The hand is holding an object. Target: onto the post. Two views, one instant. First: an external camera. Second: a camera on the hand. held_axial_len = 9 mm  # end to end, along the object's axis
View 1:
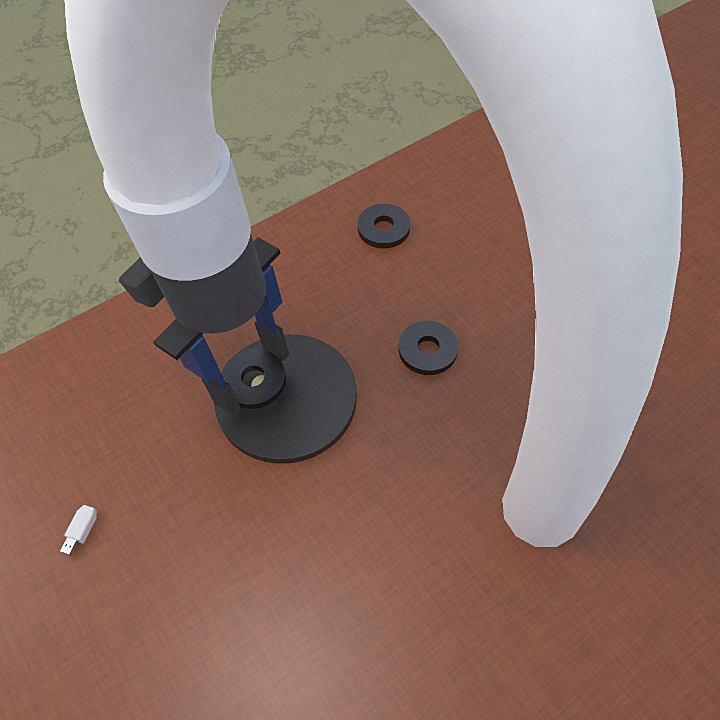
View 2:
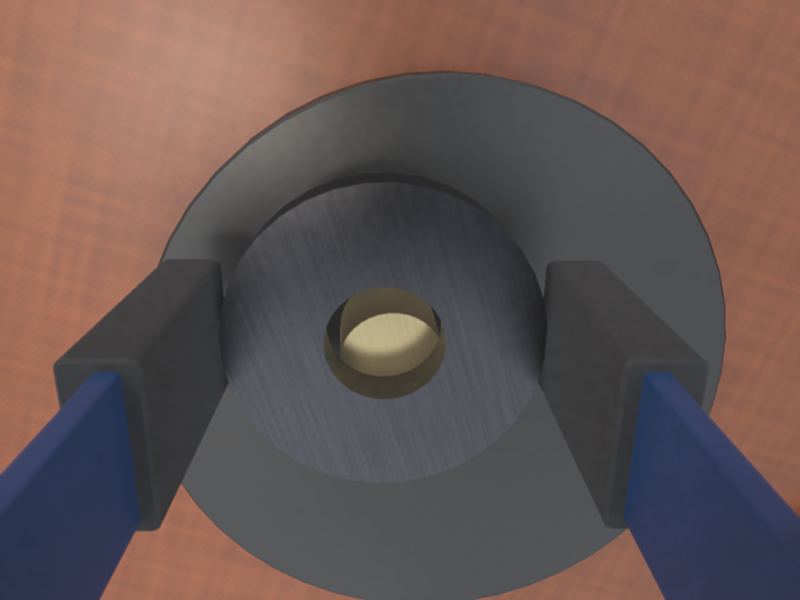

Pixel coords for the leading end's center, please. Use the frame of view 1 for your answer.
(254, 380)
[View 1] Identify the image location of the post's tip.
(262, 384)
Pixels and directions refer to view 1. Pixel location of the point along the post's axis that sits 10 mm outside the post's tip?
(261, 378)
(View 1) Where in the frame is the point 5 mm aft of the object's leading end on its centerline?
(253, 377)
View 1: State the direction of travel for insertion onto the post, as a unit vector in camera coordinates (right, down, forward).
[0.02, 0.52, 0.85]
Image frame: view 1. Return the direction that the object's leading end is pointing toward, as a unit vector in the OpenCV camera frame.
[0.03, 0.51, 0.86]
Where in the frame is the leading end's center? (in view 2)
(383, 324)
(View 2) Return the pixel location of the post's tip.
(392, 362)
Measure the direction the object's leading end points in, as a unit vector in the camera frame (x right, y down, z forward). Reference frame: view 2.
[-0.04, -0.36, 0.93]
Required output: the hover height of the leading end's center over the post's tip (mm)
1 mm
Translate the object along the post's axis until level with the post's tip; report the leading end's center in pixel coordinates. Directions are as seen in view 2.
(383, 323)
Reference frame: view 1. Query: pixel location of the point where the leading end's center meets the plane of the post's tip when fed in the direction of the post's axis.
(254, 381)
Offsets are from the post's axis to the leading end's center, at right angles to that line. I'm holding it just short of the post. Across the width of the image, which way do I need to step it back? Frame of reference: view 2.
To the right.
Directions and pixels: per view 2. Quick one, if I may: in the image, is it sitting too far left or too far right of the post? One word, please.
left
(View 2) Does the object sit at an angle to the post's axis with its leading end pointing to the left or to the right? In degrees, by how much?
Right, 1°
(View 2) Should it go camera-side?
No.
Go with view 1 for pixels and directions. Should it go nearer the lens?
Yes
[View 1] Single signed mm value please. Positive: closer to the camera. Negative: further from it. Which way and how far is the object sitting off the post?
-5
